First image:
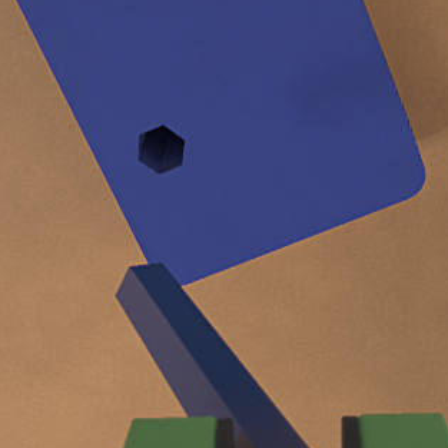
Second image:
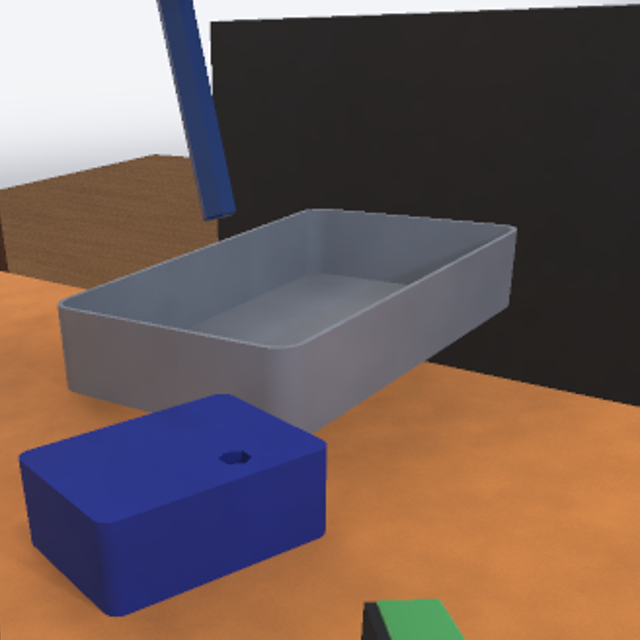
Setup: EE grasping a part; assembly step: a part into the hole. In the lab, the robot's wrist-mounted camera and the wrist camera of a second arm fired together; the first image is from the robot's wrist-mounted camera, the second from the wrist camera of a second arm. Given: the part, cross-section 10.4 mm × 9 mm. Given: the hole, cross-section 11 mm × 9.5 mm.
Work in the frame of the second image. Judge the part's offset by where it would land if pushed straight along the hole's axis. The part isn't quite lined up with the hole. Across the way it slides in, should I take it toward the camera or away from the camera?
toward

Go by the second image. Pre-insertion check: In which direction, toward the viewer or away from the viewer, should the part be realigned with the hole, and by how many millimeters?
Toward the viewer, 3.6 mm

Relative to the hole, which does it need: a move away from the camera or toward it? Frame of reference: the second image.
toward

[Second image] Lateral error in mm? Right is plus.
-1.9 mm

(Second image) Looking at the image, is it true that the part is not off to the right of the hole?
Yes

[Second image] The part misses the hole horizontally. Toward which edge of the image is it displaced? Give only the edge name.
left

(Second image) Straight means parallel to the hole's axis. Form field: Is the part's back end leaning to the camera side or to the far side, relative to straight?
The back end leans 15° to the far side.

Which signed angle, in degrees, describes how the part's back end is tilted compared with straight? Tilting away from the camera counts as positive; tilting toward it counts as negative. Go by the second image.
+15°

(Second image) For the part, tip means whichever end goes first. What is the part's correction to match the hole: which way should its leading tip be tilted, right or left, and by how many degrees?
Left, 10 degrees

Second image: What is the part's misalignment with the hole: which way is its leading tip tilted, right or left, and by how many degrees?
Right, 10 degrees

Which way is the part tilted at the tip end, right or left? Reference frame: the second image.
Right
